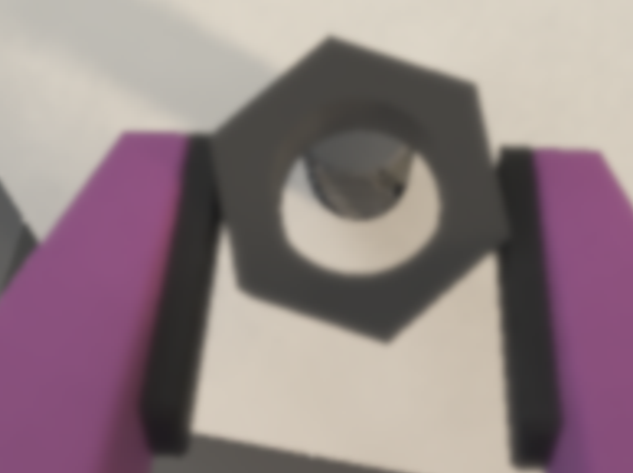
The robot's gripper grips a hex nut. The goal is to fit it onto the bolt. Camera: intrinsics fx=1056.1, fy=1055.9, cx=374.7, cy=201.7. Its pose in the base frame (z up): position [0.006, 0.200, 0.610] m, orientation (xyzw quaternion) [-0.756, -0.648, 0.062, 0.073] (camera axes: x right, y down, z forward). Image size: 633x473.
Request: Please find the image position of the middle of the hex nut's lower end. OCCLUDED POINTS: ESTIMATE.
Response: [360, 207]
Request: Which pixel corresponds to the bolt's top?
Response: [355, 112]
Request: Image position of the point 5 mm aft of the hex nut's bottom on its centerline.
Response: [359, 194]
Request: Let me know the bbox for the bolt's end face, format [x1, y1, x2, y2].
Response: [293, 52, 418, 173]
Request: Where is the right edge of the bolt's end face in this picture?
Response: [418, 112]
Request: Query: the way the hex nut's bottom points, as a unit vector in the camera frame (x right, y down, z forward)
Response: [0.00, 0.16, 0.99]
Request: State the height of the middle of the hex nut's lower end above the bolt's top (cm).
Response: 0.9
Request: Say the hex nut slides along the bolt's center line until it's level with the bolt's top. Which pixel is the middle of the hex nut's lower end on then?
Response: [362, 230]
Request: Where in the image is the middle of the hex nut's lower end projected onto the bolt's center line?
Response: [353, 75]
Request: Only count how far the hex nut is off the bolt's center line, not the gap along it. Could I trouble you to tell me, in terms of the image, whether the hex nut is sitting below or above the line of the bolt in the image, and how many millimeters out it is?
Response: Below, 9 mm
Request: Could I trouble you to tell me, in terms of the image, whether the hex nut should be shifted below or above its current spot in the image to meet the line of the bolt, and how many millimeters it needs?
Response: Above, 9 mm
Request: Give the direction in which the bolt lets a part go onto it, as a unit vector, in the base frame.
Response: [0.00, 0.00, -1.00]
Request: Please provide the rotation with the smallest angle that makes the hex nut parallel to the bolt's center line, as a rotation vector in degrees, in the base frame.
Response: [0, -2, 0]
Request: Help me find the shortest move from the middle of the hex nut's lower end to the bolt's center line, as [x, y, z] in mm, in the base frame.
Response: [-9.0, 0.9, 0.0]
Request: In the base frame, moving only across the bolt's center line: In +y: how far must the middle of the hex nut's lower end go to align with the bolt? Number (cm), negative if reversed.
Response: +0.1
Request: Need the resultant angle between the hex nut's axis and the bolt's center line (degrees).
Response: 2
